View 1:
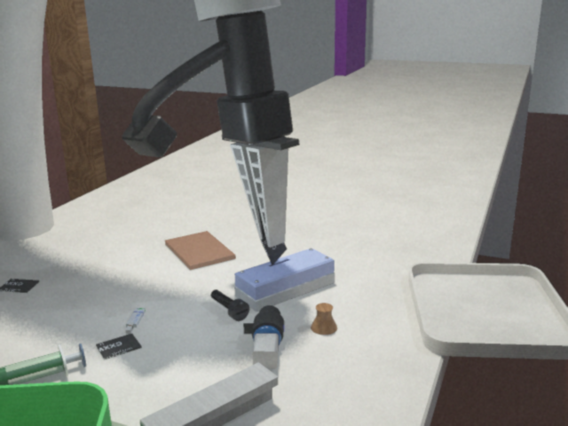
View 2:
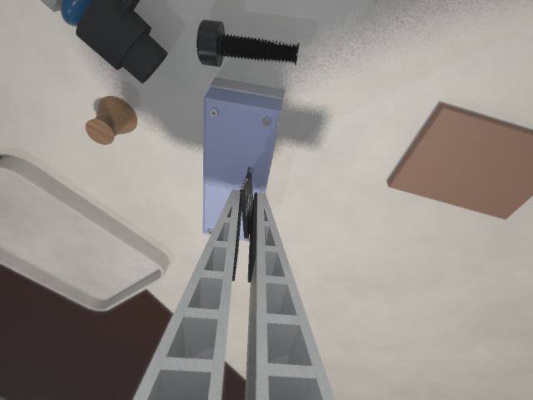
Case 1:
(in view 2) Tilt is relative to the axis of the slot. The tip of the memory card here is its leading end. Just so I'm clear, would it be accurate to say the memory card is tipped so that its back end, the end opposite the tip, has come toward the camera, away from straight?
Yes
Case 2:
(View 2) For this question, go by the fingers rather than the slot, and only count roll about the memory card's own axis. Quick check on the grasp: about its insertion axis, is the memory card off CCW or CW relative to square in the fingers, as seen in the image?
CCW
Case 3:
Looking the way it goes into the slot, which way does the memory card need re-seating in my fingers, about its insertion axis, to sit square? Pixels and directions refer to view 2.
Clockwise
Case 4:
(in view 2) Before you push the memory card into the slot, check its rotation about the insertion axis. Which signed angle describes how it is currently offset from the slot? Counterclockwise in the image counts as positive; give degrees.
+13°
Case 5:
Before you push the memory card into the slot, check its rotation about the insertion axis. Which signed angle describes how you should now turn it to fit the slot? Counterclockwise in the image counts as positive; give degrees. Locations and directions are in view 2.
-13°
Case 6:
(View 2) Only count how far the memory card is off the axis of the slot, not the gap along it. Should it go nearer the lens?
Yes
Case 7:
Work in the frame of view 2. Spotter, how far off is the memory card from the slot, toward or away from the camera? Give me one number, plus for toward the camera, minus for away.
-1.7 mm
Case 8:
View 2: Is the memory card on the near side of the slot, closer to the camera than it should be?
No
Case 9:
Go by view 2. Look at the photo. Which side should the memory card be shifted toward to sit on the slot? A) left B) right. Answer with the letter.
A
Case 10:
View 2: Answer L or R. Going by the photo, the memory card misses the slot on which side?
R
